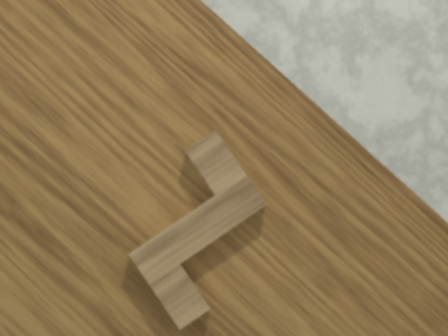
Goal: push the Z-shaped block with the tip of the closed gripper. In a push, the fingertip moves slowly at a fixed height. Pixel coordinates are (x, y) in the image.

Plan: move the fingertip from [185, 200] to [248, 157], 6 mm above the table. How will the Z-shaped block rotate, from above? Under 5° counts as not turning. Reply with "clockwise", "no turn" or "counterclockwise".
clockwise
